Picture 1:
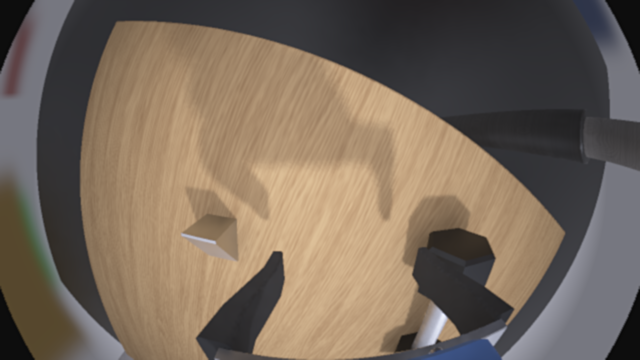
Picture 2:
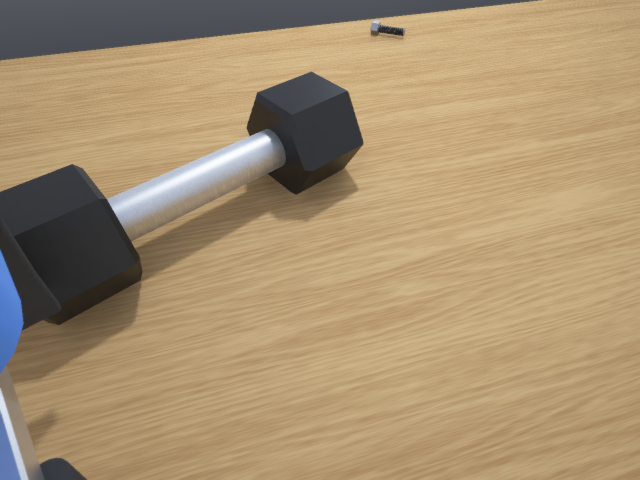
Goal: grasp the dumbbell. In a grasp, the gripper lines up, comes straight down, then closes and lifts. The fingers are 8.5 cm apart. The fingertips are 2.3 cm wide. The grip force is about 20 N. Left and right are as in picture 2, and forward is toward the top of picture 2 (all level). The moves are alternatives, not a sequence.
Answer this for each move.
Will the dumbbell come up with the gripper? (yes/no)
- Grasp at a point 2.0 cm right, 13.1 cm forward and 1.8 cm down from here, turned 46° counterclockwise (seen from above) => no
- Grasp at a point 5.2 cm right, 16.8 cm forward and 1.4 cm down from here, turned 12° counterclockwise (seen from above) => no
